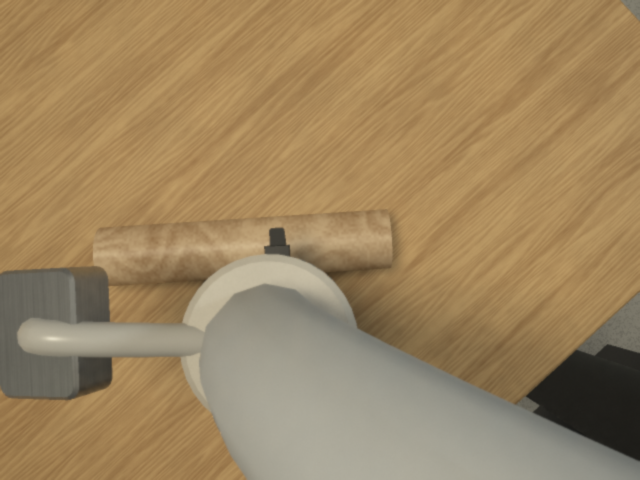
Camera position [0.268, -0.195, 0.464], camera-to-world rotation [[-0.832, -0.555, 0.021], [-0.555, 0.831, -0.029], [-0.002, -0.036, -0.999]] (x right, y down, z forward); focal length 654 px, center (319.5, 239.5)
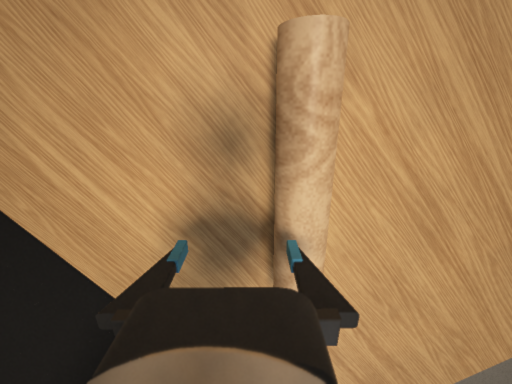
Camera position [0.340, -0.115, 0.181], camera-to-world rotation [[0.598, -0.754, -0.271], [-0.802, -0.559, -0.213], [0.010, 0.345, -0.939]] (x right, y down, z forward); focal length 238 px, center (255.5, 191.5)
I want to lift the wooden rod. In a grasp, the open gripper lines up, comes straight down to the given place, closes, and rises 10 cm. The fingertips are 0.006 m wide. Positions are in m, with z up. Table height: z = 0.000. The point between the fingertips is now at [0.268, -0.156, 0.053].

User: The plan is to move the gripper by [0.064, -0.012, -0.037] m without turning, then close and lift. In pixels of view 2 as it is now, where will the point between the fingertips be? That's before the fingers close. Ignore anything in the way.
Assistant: [307, 163]

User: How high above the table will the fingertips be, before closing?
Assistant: 0.017 m

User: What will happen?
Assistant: It's held firmly, and lifts cleanly.

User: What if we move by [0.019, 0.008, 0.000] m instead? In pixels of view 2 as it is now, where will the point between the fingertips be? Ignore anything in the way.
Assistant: [244, 217]

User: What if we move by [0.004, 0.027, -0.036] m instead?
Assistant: [212, 196]
